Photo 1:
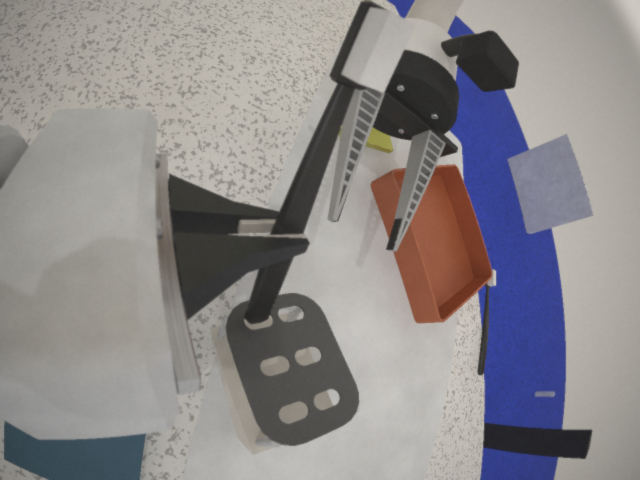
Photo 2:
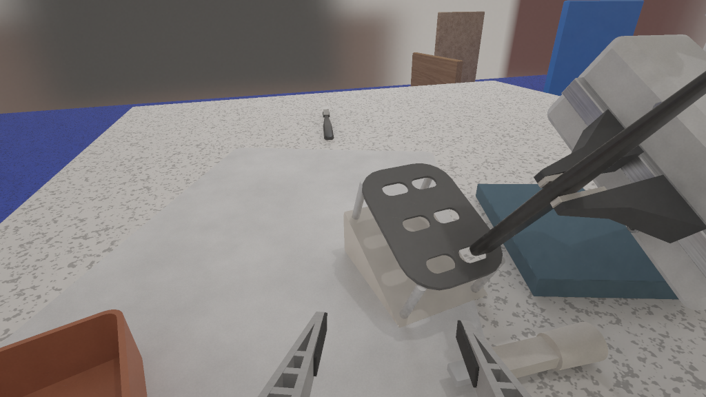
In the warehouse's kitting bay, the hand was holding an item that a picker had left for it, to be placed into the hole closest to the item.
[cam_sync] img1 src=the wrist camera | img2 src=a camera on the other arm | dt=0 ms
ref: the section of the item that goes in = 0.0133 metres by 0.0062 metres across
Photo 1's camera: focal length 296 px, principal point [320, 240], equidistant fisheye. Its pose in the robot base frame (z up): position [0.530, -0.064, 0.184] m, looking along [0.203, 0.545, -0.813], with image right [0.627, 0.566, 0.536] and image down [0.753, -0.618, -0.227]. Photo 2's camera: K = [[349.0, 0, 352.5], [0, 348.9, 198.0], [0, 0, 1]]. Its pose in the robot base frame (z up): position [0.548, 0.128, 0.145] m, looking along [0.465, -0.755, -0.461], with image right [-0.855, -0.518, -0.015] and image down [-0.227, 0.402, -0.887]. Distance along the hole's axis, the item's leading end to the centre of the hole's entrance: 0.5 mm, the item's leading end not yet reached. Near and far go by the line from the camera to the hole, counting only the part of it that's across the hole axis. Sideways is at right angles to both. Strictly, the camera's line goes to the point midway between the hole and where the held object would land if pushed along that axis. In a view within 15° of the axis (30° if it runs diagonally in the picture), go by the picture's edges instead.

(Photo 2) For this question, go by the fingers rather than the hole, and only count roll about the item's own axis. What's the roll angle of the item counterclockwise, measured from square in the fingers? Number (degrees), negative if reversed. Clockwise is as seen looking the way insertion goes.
0

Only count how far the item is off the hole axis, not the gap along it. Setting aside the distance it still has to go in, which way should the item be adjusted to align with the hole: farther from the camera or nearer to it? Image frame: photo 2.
Nearer

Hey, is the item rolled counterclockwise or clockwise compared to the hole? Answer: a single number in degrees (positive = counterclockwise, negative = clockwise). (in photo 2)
-2

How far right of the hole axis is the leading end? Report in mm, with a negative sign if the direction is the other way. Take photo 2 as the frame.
1.0

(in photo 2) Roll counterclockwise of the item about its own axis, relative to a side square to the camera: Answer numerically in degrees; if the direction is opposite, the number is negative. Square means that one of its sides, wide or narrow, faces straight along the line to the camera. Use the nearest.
-17

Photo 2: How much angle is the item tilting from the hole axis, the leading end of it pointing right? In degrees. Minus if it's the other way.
-9

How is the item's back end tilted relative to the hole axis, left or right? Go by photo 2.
right

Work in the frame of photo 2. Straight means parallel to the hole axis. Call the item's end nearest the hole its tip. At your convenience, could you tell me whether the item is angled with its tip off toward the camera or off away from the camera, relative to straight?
Away

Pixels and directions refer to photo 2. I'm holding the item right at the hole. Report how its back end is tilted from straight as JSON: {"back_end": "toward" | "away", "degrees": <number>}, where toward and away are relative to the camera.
{"back_end": "toward", "degrees": 5}
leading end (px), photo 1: [255, 320]
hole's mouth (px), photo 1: [259, 320]
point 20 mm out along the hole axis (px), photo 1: [270, 304]
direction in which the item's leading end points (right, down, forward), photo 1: [-0.35, 0.73, 0.59]
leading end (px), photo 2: [477, 251]
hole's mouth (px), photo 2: [473, 253]
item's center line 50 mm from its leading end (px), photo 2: [541, 203]
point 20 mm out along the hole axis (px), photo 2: [490, 230]
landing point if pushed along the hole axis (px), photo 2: [476, 252]
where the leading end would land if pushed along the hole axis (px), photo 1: [255, 321]

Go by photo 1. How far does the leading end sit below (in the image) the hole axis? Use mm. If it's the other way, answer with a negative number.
1.0

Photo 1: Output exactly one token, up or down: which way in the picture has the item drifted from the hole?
down

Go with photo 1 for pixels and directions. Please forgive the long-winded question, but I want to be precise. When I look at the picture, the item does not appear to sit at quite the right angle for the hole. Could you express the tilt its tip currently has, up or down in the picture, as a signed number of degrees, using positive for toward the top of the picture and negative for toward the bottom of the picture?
-10°

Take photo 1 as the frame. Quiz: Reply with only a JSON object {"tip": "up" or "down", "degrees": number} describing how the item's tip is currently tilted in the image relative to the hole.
{"tip": "down", "degrees": 10}
